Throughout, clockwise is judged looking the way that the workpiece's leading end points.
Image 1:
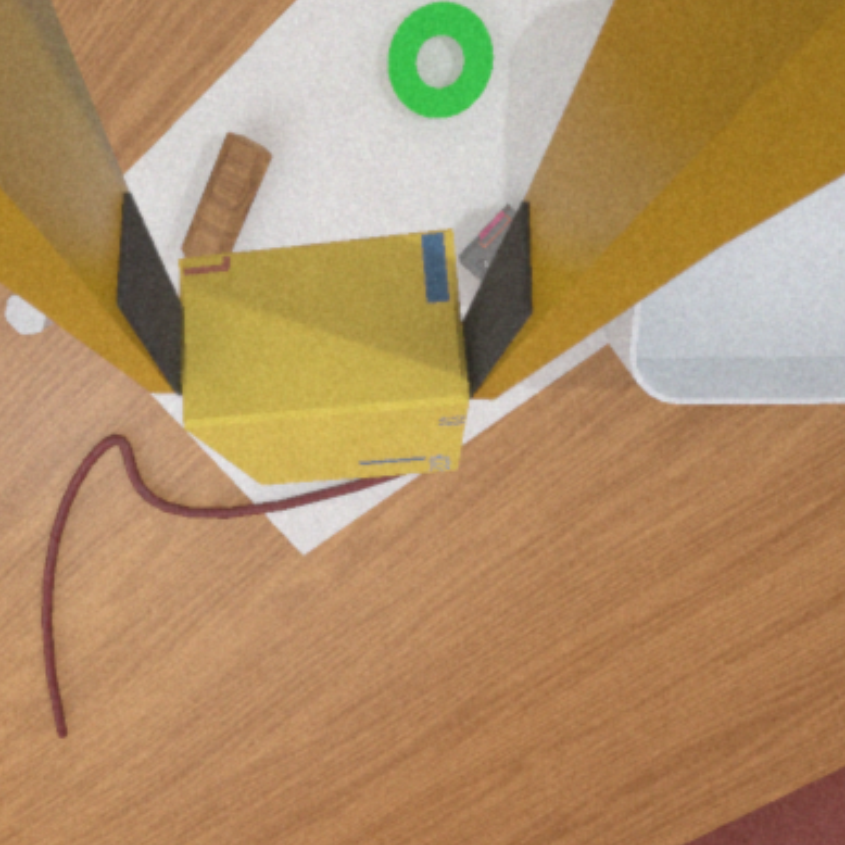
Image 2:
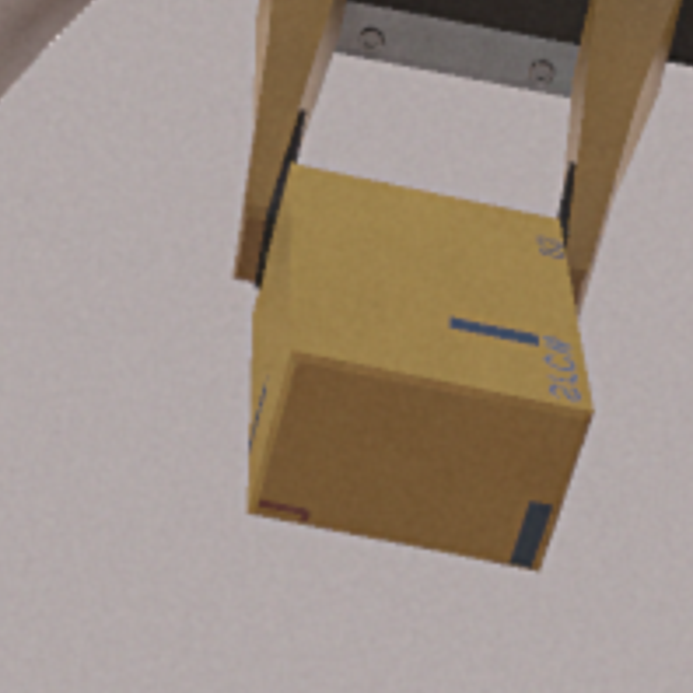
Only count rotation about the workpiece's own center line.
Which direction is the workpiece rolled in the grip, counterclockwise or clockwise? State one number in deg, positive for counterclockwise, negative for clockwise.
+4
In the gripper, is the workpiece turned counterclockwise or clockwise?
Counterclockwise
